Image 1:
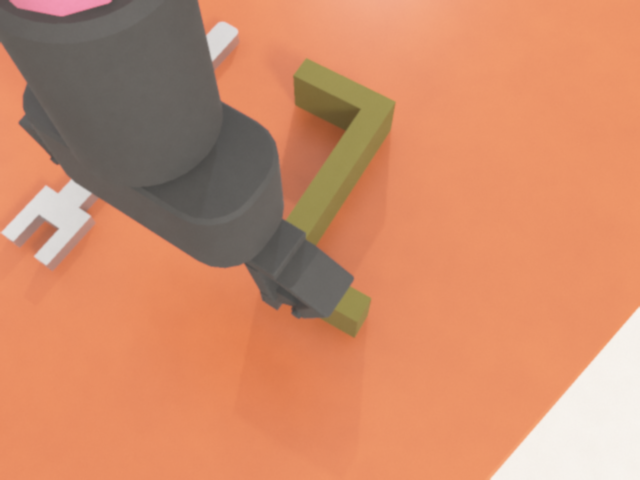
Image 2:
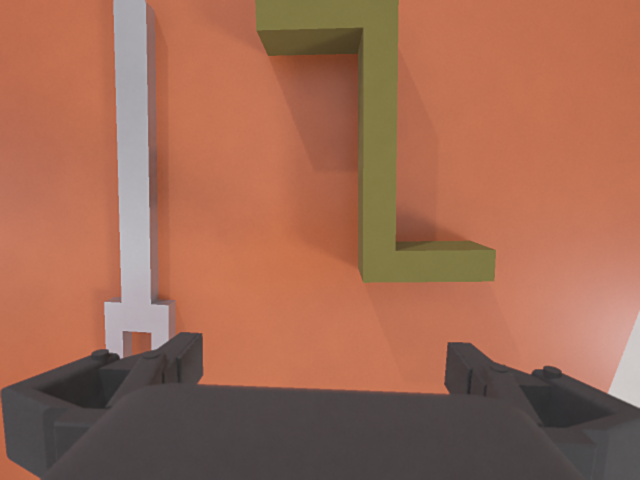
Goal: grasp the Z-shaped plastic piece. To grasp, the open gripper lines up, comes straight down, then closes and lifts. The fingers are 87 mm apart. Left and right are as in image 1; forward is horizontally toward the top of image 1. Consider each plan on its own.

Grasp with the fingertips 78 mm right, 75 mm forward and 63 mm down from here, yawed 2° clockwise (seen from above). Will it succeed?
Yes.

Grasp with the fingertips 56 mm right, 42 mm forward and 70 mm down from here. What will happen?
It's held firmly, and lifts cleanly.

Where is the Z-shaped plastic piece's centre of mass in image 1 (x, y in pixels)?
(329, 191)
